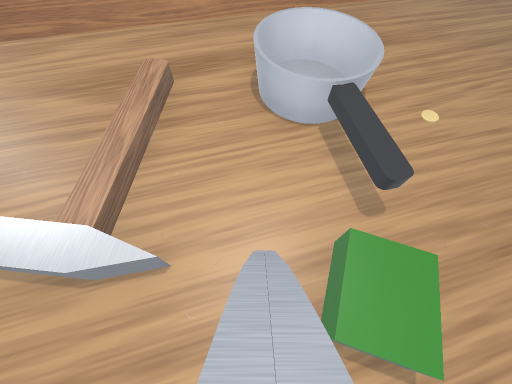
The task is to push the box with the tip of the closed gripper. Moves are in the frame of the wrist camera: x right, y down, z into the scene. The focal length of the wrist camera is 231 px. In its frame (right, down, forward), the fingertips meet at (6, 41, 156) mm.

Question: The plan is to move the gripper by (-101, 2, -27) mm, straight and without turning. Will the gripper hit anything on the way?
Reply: No

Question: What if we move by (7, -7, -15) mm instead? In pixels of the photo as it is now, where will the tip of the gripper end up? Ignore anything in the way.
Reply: (277, 247)

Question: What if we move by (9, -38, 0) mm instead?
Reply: (278, 196)
